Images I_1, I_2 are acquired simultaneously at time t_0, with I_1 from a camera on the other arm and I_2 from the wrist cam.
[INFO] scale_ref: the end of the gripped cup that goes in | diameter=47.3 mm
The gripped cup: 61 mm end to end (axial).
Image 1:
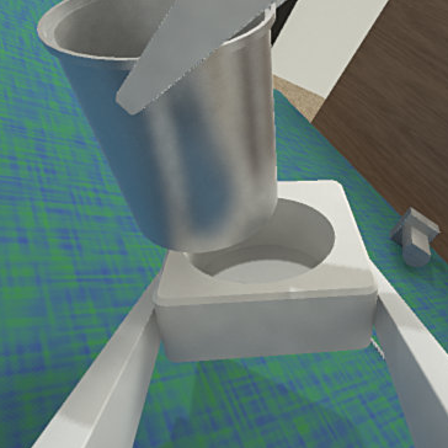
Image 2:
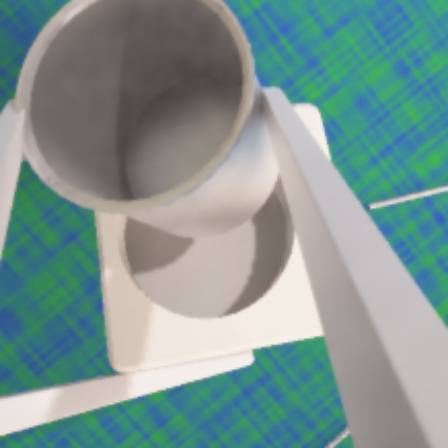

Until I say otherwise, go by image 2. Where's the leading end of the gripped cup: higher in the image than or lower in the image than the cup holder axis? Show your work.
Leading end at (200, 153), cup holder at (205, 220)
Gap along the axis ≈ 14.3 mm
Pushed straight in, it lands at (201, 164)
Its miss has a component of 56.7 px toward the top of the picture
Scale that way ≈ 3.35 px/mm
Offset = 56.7 / 3.35 = 16.9 mm
So: higher
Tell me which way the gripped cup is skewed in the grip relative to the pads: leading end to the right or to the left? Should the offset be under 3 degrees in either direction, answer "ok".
right
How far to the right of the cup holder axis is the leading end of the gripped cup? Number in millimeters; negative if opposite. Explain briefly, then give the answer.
Leading end at (200, 153), cup holder at (205, 220)
Gap along the axis ≈ 14.3 mm
Pushed straight in, it lands at (201, 164)
Its miss has a component of 5.5 px to the left
Scale that way ≈ 3.29 px/mm
Offset = 5.5 / 3.29 = 1.7 mm
So: -1.7
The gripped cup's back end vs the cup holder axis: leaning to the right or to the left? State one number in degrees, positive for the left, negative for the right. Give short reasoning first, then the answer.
Leading end at (200, 153)
50 mm back along its center line: (146, 99)
If it were straight, that would be at (198, 100)
The difference has a component of 53.0 px to the left
At about 4.44 px/mm, that's 53.0 / 4.44 = 11.9 mm
Its back end leans asin(11.9 / 50) = 14° that way, so its leading end points to the right
So: 14
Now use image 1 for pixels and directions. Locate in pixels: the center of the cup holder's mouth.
(259, 233)
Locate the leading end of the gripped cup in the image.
(207, 198)
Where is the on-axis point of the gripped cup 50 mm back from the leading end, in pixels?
(172, 53)
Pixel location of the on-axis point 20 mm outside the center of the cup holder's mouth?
(257, 183)
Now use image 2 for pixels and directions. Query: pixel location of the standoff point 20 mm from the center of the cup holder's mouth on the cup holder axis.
(205, 209)
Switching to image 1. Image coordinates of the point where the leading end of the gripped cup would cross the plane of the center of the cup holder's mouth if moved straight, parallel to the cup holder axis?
(211, 233)
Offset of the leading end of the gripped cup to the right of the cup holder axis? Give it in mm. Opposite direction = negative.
-16.8
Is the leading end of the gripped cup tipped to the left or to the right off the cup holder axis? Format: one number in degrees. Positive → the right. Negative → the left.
4
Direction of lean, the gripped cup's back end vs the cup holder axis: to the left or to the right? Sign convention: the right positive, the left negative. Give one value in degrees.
-4
